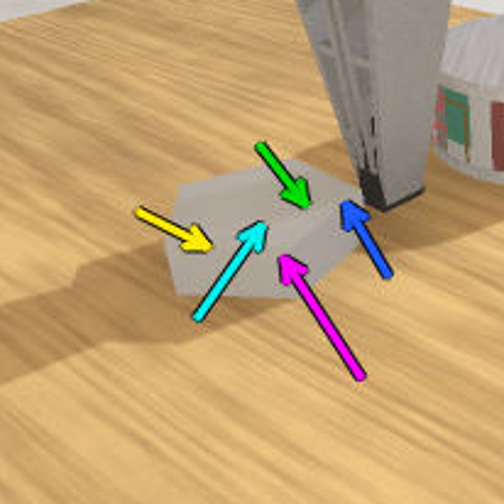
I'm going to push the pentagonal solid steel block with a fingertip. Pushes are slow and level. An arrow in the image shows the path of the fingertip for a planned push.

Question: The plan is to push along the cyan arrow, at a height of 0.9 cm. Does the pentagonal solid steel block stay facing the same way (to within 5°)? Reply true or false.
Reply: true
